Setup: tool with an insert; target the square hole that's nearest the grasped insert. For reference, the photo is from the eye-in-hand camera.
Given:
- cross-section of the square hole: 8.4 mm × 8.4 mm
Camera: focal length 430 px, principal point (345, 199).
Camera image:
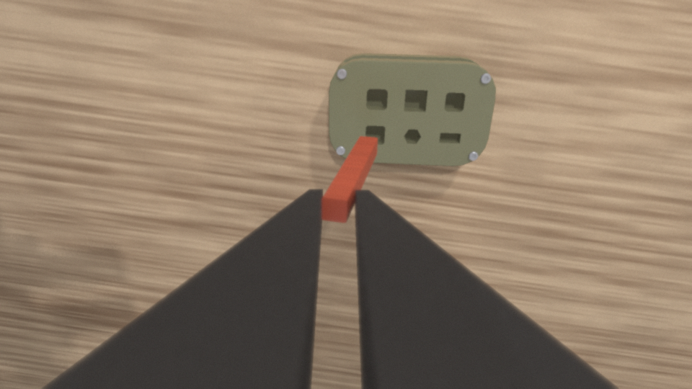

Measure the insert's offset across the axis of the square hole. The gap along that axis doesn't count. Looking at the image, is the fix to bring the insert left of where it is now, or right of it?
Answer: The fix is to bring it right.
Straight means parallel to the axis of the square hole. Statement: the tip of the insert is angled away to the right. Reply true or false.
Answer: true
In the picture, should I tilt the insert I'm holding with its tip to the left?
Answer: Yes
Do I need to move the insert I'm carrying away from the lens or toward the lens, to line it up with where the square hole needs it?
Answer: I need to move it away from the lens.
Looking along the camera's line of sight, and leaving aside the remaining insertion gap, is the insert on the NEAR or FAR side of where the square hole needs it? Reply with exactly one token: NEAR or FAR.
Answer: NEAR
